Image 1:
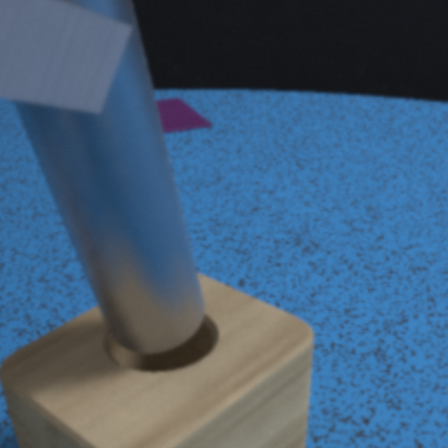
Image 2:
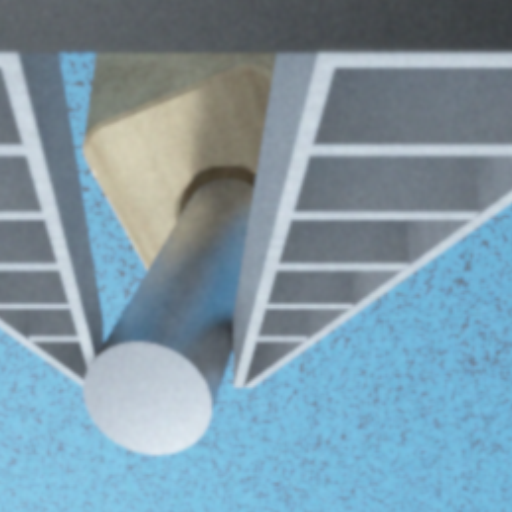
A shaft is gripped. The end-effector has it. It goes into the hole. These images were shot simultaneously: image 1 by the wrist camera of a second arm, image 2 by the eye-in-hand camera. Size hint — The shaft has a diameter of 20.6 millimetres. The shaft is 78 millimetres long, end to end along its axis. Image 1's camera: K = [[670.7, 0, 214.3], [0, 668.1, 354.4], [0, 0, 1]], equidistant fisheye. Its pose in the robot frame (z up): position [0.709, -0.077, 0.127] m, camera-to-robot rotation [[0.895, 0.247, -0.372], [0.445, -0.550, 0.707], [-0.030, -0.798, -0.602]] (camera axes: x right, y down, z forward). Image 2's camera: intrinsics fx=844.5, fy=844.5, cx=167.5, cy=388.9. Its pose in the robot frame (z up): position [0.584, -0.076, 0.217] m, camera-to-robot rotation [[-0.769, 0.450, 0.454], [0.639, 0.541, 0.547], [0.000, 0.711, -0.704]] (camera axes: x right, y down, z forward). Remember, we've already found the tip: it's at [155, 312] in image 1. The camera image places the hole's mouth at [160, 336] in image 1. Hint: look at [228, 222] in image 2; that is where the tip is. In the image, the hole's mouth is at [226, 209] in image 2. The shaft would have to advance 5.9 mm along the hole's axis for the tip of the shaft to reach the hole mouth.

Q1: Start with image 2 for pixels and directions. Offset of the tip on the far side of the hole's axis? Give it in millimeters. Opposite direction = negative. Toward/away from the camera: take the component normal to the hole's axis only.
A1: -0.5
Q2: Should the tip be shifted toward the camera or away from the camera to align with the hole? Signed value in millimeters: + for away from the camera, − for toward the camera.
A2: 0.5
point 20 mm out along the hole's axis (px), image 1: [153, 252]
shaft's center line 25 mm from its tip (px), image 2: [208, 264]
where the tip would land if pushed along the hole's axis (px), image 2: [227, 207]
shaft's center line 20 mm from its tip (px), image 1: [132, 244]
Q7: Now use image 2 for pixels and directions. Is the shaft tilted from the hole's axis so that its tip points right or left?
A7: right
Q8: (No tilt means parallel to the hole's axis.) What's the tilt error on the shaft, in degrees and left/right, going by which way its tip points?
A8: 11° right
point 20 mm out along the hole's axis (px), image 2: [230, 260]
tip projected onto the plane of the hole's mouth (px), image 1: [157, 336]
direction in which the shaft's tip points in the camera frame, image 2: [0.22, -0.52, 0.83]
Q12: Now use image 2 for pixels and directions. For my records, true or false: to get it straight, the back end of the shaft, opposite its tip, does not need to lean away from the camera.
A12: False
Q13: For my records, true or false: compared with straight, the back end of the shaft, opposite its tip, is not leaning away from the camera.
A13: True
